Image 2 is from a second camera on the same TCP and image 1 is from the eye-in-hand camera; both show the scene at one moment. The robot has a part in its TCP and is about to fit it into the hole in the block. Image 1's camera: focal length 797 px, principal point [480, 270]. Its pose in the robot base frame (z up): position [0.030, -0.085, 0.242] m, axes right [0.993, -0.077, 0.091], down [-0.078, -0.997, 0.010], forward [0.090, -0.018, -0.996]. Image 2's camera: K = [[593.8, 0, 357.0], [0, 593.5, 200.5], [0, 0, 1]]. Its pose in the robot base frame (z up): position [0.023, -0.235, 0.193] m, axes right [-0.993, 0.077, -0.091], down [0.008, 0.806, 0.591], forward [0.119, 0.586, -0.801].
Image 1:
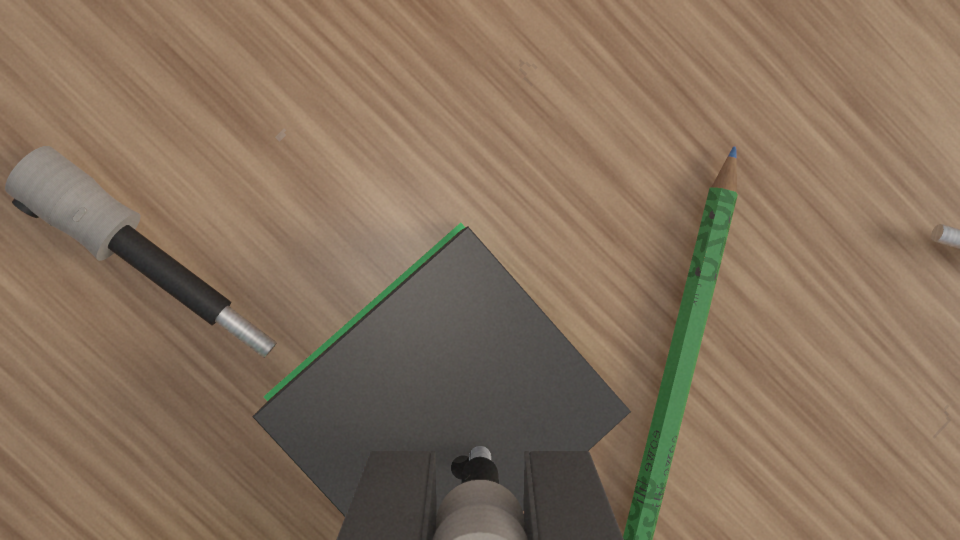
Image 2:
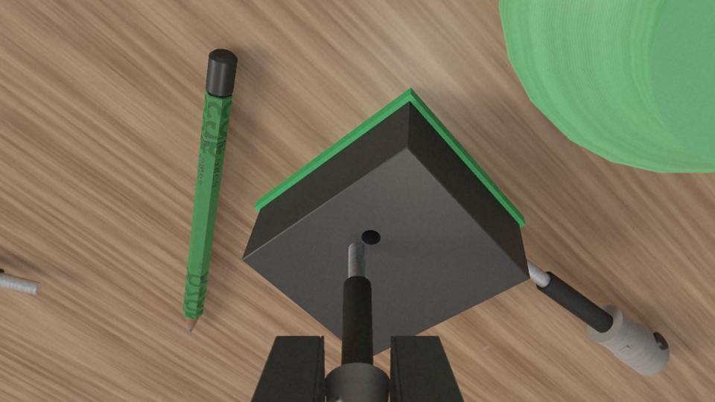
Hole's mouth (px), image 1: [462, 467]
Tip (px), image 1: [480, 456]
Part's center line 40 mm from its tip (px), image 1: [480, 515]
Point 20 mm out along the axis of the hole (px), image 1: [470, 494]
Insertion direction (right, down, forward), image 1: [-0.09, -0.01, 1.00]
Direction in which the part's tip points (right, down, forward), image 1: [0.00, -0.01, 1.00]
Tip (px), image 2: [357, 248]
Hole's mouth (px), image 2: [371, 237]
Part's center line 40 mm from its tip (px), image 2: [357, 367]
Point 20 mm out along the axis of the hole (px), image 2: [365, 289]
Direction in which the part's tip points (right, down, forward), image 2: [0.00, -0.59, 0.80]
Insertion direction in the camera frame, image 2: [0.09, -0.59, 0.80]
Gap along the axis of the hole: 2 mm
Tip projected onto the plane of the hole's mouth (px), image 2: [357, 244]
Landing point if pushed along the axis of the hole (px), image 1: [479, 454]
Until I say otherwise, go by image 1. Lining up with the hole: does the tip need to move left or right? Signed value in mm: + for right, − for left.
-4
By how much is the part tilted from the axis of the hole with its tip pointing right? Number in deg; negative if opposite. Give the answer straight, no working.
+5
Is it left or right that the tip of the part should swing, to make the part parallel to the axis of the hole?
Left
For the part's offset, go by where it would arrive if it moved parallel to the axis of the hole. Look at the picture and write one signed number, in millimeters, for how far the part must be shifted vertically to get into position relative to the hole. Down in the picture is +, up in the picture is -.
+3 mm
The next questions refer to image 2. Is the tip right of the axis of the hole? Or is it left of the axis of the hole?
Left
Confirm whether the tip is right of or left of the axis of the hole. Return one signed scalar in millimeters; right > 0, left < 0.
-3
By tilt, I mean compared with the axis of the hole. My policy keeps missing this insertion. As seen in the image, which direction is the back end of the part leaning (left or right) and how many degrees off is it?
Right, 5 degrees
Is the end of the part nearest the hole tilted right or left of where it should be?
left
